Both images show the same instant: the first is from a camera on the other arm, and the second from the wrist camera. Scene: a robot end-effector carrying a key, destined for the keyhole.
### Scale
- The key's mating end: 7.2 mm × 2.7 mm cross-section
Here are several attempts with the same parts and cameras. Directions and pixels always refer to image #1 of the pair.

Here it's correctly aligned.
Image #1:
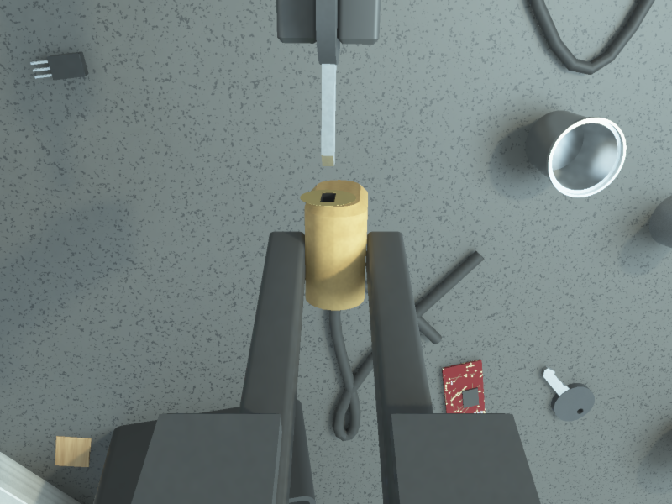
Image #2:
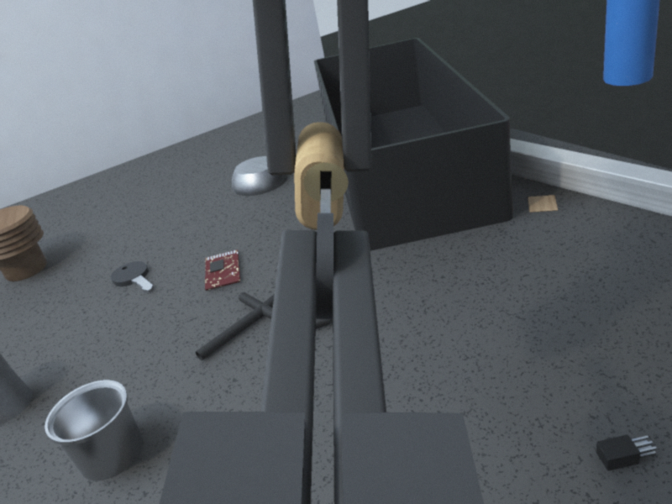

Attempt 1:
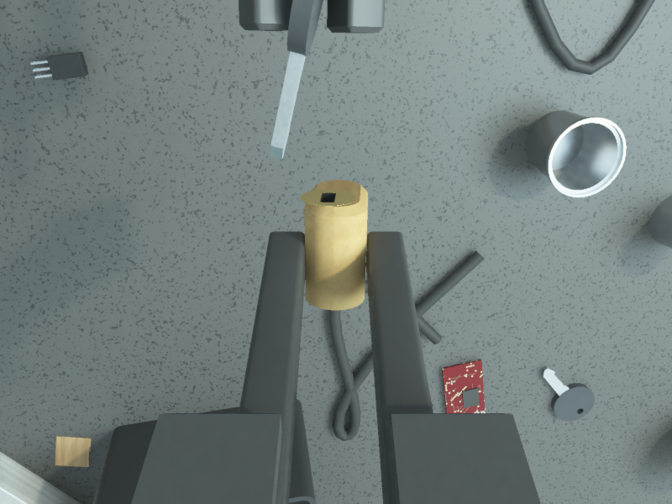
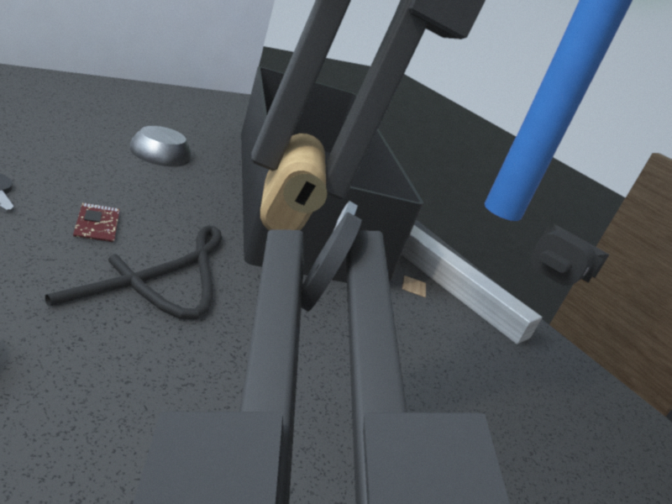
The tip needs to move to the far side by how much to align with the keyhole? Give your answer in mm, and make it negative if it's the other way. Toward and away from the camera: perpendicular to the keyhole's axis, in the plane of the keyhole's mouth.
5
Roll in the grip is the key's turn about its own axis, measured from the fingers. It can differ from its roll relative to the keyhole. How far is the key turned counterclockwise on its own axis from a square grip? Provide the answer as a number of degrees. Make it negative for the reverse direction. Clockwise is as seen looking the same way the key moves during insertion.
-28
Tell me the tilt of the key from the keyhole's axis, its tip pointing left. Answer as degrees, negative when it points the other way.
13
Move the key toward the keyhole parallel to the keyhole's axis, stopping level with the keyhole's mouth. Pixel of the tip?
[277, 204]
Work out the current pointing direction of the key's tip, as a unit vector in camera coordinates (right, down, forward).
[-0.24, 0.89, 0.38]

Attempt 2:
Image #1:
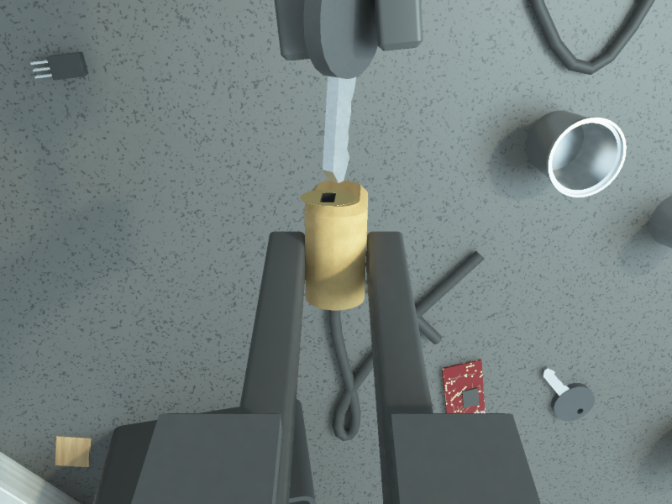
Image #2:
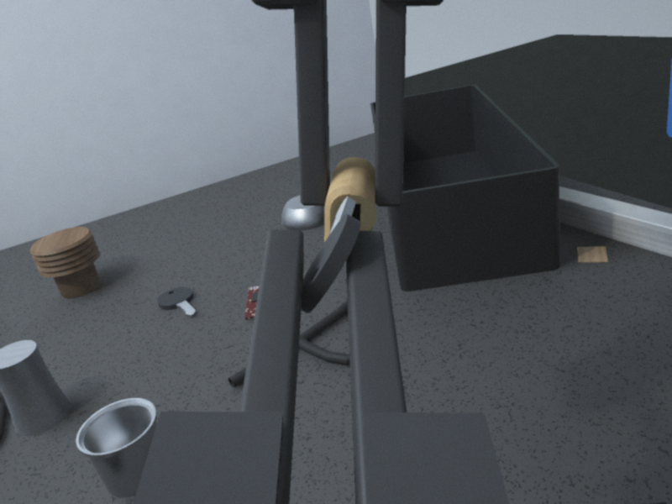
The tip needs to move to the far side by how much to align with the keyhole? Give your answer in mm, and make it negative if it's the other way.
6
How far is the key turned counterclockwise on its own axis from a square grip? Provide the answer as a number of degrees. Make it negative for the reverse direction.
-29
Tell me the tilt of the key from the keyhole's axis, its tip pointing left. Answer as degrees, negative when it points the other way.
3
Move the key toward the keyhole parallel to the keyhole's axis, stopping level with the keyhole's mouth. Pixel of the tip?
[335, 205]
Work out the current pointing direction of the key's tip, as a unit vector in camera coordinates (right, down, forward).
[-0.06, 0.91, 0.40]

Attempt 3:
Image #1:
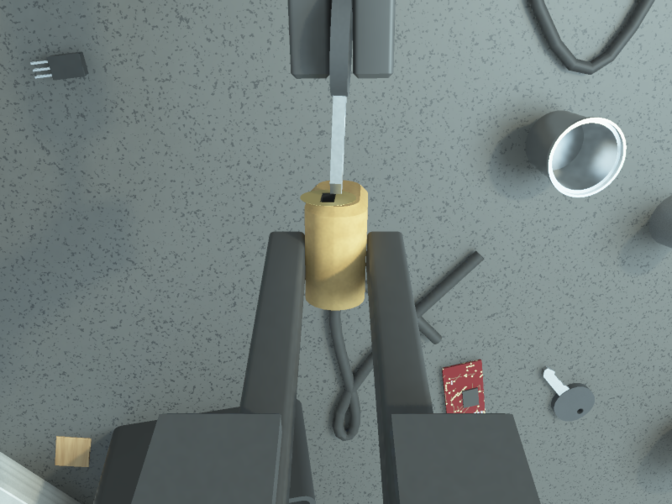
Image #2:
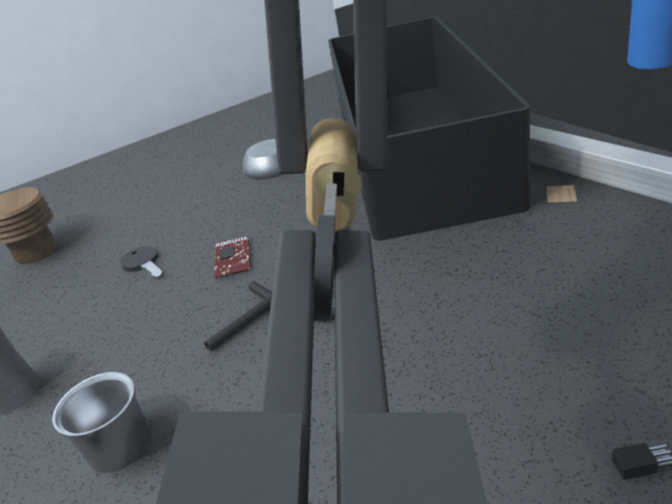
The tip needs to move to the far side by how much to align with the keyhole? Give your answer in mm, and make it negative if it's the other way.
-1
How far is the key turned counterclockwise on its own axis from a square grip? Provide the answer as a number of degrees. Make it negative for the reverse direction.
0
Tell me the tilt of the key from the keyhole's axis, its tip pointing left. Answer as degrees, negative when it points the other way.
2
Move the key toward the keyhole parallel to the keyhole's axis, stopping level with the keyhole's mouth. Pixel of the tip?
[336, 196]
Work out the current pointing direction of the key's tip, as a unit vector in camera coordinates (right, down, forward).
[-0.04, 0.94, 0.34]

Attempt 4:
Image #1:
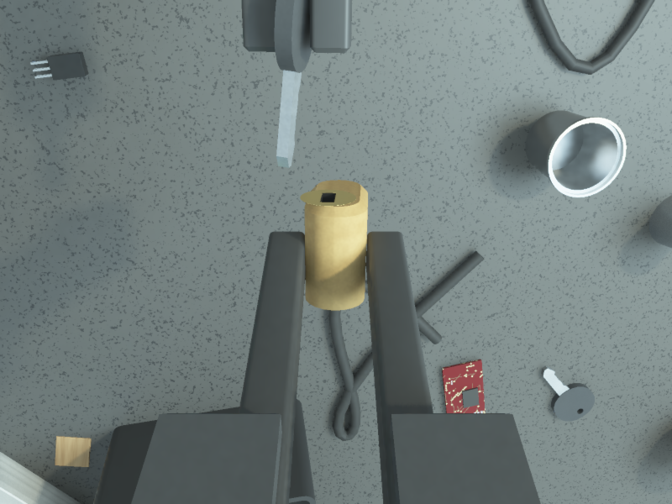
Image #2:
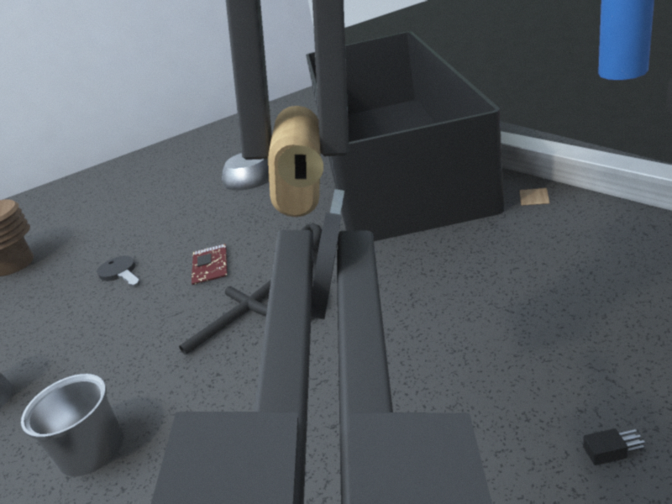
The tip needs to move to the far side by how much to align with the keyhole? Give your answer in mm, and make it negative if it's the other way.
-7
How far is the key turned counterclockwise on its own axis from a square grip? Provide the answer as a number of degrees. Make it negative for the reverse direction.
-6
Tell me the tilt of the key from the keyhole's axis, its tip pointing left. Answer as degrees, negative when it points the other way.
6
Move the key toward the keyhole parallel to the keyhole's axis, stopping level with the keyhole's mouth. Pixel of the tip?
[285, 189]
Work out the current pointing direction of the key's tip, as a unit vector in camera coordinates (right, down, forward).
[-0.12, 0.92, 0.38]
